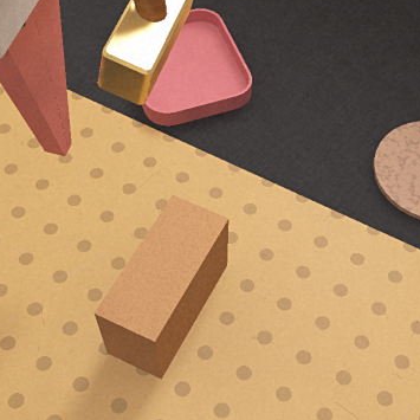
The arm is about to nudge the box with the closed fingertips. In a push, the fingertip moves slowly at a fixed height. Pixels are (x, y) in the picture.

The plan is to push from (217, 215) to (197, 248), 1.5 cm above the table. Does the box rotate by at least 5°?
No

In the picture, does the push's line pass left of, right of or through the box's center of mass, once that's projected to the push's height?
Through it

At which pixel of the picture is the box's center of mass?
(167, 287)

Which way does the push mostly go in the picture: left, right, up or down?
down
